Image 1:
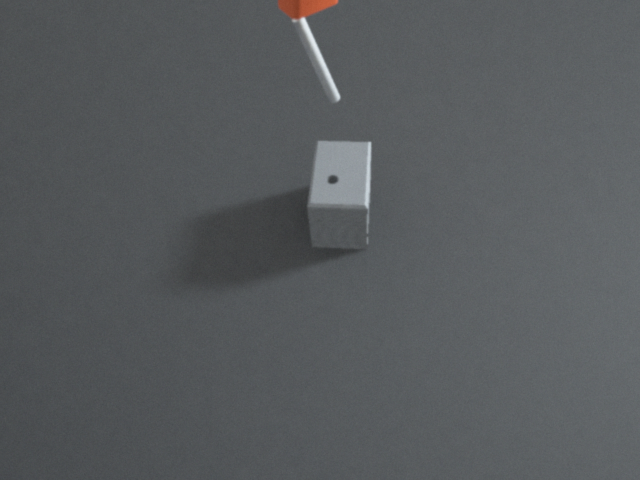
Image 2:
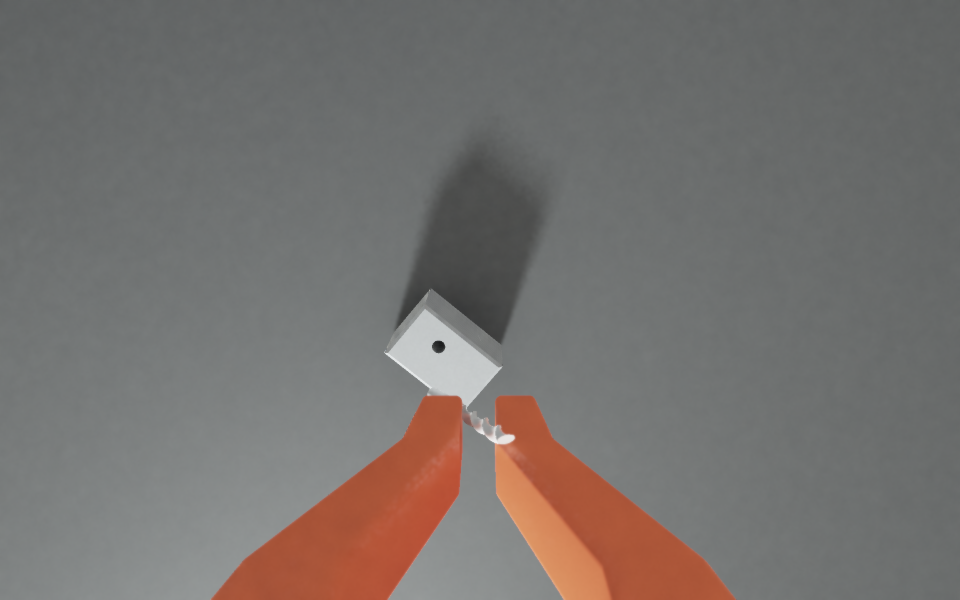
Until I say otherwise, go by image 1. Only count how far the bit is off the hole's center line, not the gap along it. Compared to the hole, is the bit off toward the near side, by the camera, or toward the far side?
Toward the far side, 2 mm.

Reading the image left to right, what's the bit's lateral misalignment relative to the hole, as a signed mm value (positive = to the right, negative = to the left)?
+2 mm

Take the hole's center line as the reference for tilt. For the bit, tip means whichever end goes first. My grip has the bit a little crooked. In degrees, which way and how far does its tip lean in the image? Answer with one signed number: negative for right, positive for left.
-19°

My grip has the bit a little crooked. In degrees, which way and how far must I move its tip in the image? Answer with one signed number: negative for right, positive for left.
19°

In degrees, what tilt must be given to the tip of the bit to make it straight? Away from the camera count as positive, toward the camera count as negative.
+8°

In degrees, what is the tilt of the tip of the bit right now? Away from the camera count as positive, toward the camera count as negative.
-8°

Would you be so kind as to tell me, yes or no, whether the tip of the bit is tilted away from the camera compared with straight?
No
